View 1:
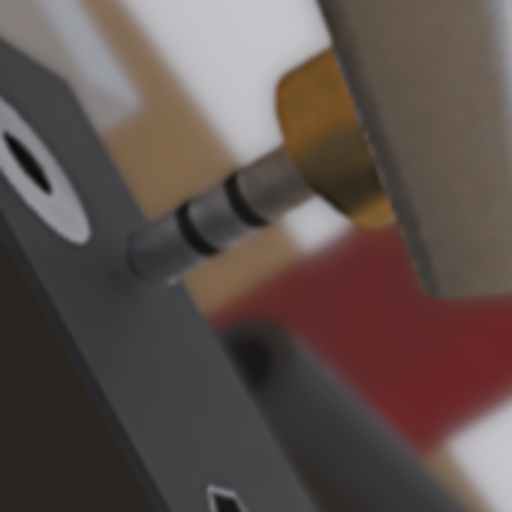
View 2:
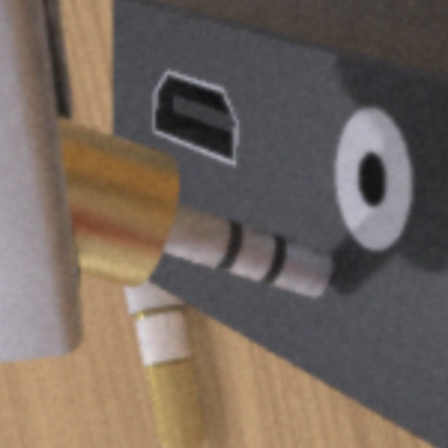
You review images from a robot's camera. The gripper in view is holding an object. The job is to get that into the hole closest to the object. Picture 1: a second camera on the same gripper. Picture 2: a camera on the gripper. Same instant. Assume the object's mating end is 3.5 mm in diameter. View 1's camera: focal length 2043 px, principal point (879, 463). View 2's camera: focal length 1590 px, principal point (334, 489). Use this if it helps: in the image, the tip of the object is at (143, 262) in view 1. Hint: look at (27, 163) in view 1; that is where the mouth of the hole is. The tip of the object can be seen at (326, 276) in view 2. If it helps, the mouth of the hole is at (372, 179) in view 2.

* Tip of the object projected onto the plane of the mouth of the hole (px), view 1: (134, 268)
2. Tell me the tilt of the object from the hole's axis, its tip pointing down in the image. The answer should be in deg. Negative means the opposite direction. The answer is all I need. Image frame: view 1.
0
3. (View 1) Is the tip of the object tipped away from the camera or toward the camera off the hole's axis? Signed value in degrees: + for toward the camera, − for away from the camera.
-21
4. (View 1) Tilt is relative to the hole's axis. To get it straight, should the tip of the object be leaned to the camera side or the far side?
Lean it 21° to the camera side.
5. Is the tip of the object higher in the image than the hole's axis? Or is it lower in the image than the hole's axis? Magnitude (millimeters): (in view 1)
7 mm lower
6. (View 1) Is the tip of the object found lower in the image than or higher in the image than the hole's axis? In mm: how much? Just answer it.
7 mm lower
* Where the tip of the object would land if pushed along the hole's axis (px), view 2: (333, 275)
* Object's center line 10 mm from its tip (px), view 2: (202, 237)
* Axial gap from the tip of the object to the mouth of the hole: 1 mm
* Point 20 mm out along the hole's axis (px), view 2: (102, 199)
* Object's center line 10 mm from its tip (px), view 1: (279, 182)
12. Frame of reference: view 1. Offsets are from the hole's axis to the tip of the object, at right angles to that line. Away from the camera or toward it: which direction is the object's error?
Away from the camera.
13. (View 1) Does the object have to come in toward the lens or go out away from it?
in
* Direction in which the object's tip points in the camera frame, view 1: [-0.85, 0.40, 0.34]
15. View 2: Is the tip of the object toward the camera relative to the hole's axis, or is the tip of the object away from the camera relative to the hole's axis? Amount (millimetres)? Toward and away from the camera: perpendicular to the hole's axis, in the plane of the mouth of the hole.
6 mm away
